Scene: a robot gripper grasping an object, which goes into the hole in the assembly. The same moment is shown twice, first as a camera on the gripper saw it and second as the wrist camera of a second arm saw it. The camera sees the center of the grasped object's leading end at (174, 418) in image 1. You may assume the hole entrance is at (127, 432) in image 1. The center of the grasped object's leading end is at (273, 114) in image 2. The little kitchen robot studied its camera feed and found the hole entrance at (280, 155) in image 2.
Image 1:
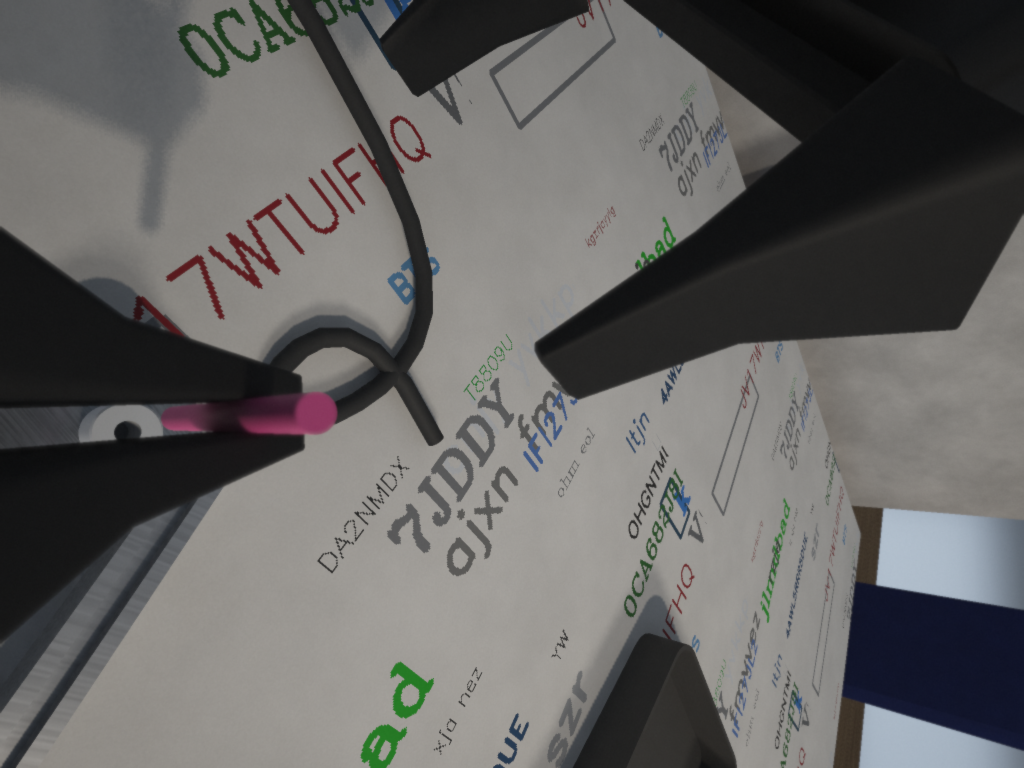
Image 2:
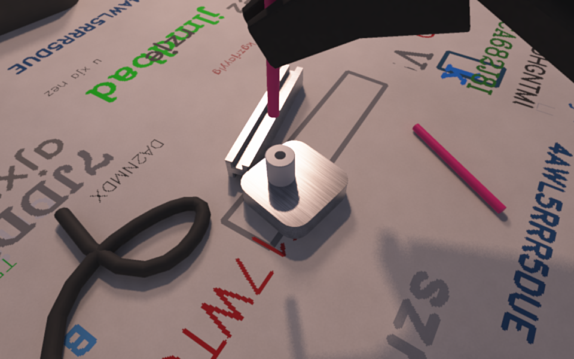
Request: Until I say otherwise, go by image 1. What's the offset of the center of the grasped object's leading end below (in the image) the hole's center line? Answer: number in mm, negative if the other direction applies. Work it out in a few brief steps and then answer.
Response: Tip at (174, 418), hole at (127, 432)
Gap along the axis ≈ 25.8 mm
Pushed straight in, it lands at (140, 420)
Its miss has a component of 11.8 px up in the image
Scale that way ≈ 4.73 px/mm
Offset = 11.8 / 4.73 = 2.5 mm
Answer: -2.5
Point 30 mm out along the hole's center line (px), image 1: (167, 432)
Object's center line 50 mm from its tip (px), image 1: (282, 414)
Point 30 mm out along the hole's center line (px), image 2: (277, 99)
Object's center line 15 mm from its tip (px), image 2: (273, 79)
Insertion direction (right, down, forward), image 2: [0.01, 0.61, 0.80]
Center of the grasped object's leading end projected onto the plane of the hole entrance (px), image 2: (276, 160)
